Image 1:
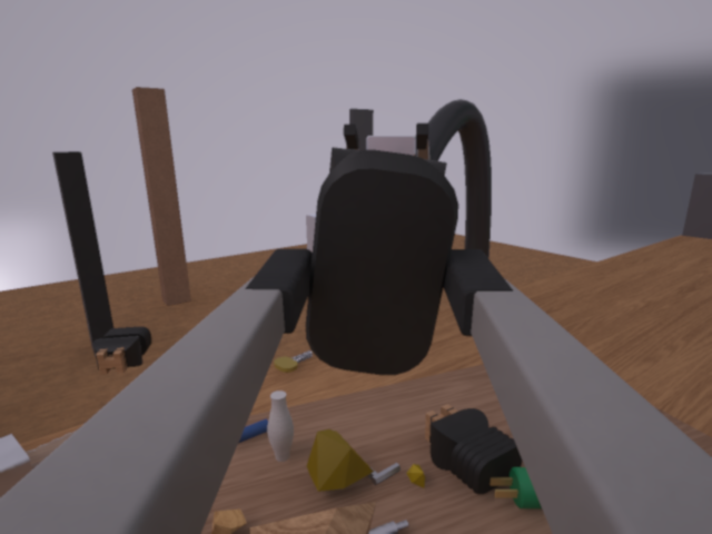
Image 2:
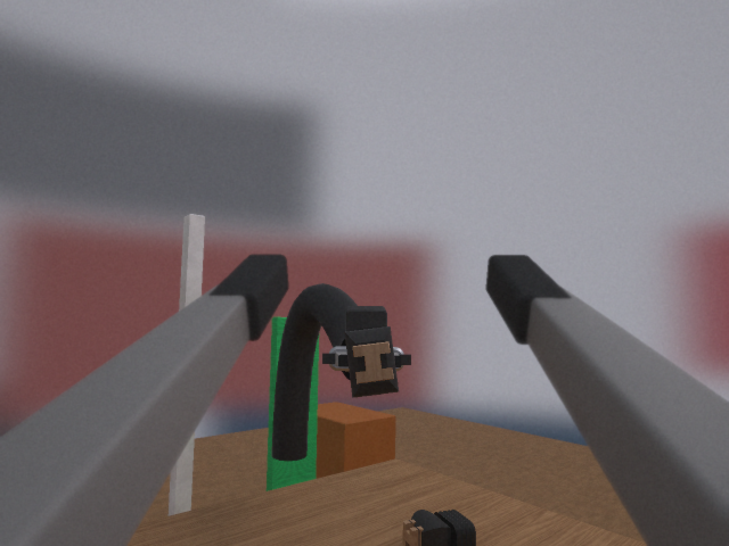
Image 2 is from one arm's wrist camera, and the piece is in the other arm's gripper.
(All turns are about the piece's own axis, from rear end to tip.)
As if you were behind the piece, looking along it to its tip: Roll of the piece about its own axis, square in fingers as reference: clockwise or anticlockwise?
Clockwise
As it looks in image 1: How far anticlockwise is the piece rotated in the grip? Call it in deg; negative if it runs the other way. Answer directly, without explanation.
-8
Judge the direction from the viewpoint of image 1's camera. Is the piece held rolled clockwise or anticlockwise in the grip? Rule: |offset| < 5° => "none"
Clockwise
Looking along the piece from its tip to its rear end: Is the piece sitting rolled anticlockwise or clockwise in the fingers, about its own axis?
Anticlockwise
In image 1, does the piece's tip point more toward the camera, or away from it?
Away
